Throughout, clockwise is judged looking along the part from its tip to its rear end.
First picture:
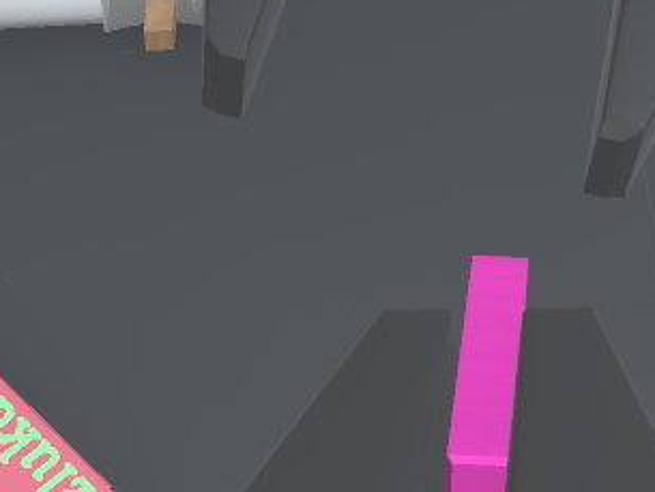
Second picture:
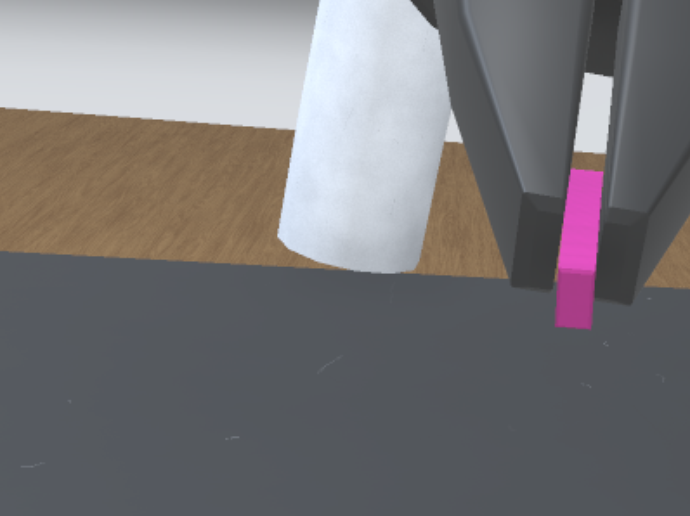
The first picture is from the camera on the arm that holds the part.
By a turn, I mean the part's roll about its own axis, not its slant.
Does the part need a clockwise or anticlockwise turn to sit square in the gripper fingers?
clockwise
